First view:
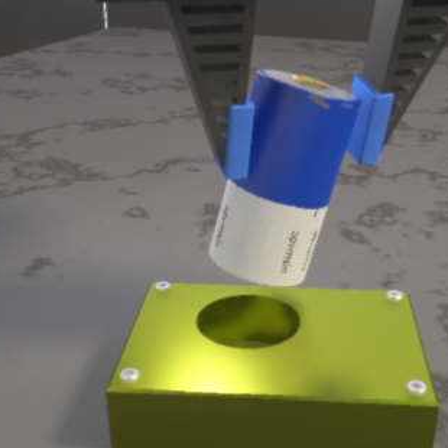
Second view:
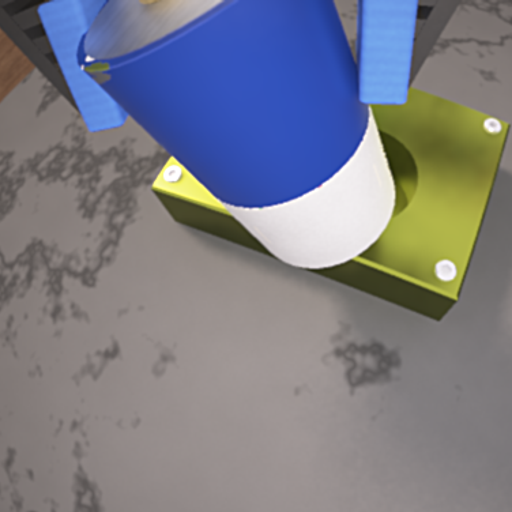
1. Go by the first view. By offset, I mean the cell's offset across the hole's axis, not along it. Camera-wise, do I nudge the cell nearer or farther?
nearer
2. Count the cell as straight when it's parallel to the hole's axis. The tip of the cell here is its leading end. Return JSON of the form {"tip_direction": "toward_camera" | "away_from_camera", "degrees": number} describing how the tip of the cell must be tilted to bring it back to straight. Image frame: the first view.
{"tip_direction": "away_from_camera", "degrees": 4}
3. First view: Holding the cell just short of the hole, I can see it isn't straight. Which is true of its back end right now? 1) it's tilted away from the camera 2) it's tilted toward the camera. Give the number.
1
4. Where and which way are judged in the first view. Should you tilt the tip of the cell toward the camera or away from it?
away
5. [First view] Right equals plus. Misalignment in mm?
3 mm
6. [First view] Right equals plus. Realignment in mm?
-3 mm
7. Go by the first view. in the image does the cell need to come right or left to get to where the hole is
left
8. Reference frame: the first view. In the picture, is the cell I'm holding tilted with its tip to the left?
Yes
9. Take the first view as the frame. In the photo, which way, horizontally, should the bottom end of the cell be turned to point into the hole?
Right
